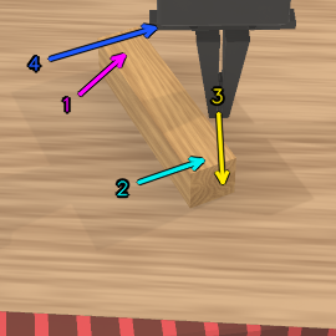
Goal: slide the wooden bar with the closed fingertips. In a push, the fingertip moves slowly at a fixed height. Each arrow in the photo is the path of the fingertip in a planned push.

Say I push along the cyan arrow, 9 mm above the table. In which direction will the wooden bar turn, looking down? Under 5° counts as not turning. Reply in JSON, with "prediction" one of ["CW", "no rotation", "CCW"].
{"prediction": "CCW"}
